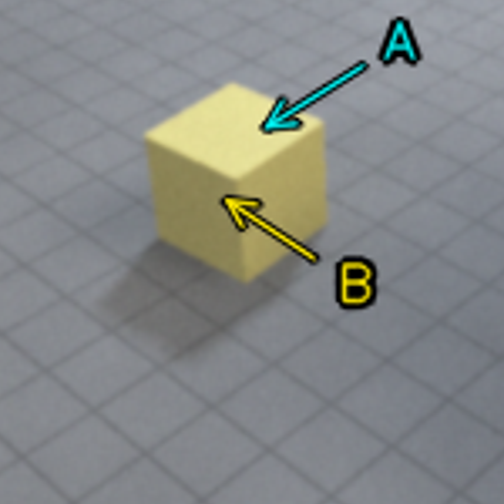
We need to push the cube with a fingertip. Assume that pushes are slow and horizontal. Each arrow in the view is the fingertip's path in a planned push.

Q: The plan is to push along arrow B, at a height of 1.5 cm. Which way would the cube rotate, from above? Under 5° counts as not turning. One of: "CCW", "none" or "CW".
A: CW
